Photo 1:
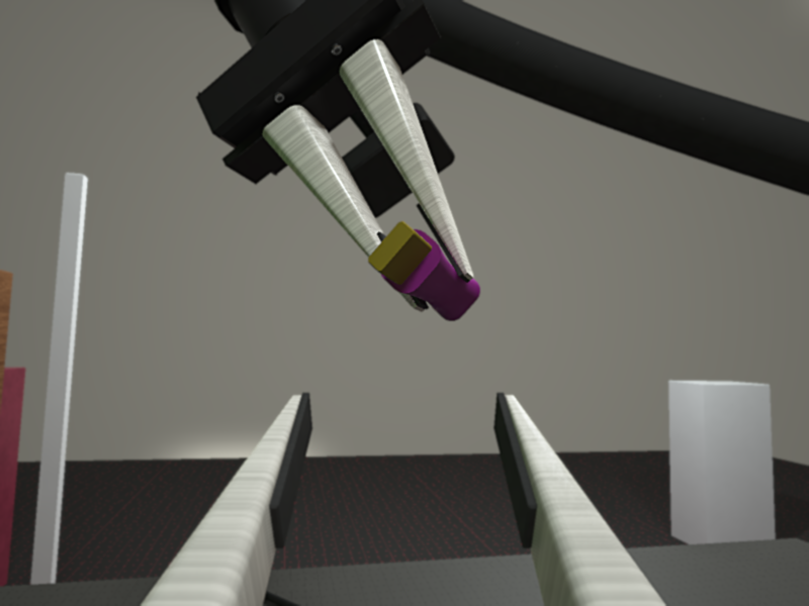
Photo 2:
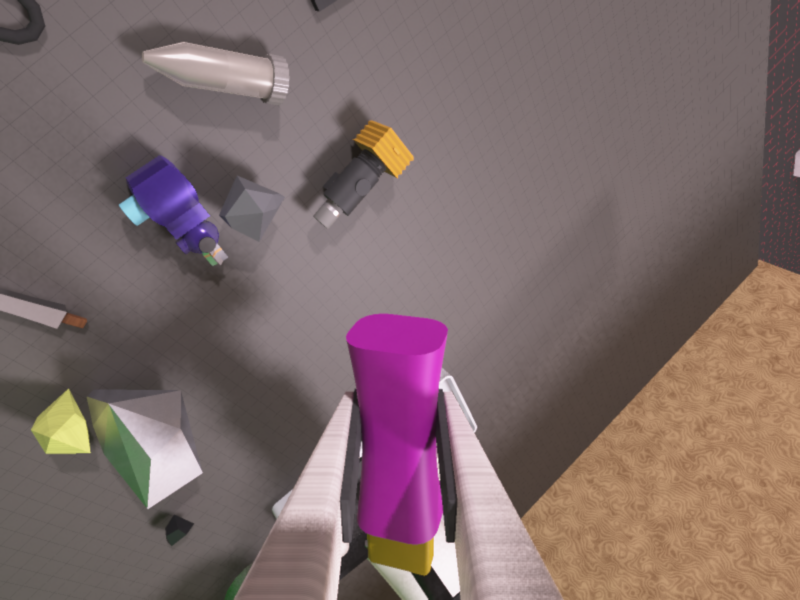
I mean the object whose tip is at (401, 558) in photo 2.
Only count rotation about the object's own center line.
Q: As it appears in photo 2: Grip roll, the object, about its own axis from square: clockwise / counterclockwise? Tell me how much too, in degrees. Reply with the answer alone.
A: Clockwise, 16°
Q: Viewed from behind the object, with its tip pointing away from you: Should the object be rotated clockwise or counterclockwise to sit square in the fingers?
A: Counterclockwise
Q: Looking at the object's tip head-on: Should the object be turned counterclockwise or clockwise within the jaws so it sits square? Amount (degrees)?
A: Clockwise, 16°
